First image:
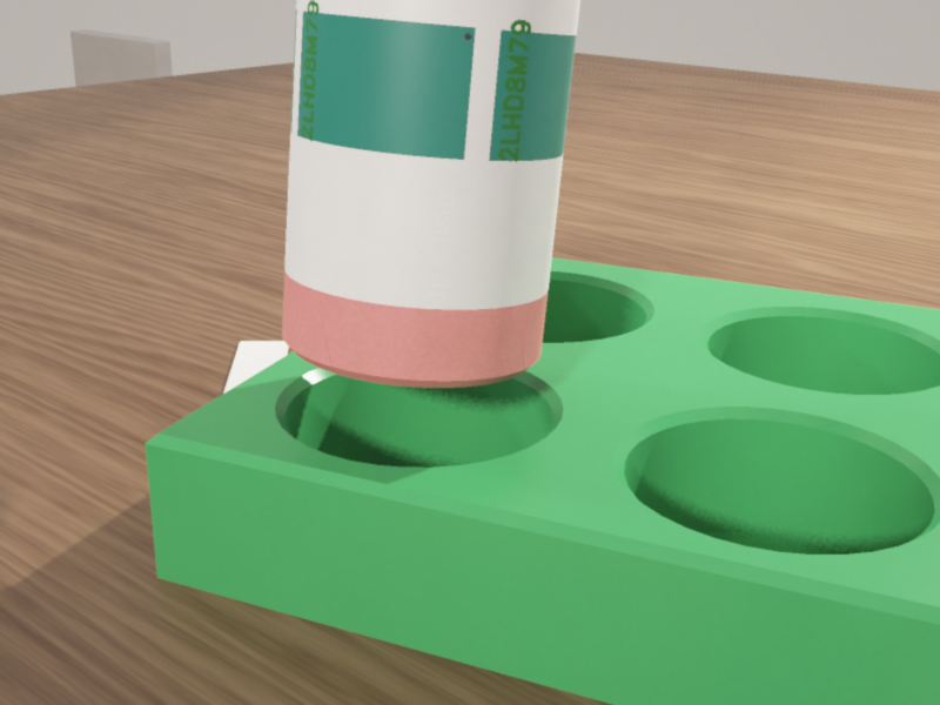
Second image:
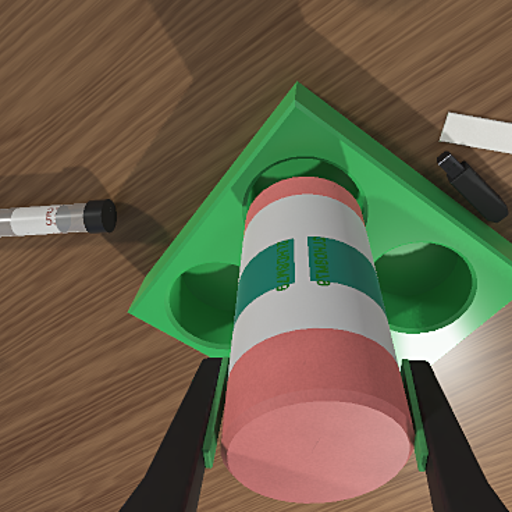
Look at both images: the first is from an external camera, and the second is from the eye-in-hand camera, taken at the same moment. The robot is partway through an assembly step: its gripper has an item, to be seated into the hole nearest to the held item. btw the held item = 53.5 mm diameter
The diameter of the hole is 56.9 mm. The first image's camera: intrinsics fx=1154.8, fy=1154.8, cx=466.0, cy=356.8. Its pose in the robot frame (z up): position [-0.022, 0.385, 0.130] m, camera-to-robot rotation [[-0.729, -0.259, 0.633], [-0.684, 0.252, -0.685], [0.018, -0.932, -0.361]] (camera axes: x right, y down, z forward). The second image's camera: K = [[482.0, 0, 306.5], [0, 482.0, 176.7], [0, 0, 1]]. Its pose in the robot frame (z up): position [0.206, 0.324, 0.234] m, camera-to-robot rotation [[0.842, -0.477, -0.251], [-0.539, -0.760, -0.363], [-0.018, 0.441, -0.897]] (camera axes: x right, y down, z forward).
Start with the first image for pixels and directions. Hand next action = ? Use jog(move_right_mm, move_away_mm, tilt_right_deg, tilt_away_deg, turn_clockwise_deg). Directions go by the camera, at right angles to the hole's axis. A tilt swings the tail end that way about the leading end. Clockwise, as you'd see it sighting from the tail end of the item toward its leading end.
jog(1.8, 0.4, -4, -4, 0)
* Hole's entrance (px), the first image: (419, 403)
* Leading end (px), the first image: (411, 349)
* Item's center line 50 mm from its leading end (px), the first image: (430, 105)
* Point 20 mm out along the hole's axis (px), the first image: (420, 313)
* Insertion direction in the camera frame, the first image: [-0.02, 0.93, 0.36]
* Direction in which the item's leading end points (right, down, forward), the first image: [-0.09, 0.95, 0.28]
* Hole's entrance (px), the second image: (305, 213)
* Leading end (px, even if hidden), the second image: (304, 224)
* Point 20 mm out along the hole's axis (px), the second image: (304, 236)
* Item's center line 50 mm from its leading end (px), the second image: (309, 305)
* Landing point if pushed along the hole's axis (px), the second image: (304, 210)
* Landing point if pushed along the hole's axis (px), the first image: (411, 403)
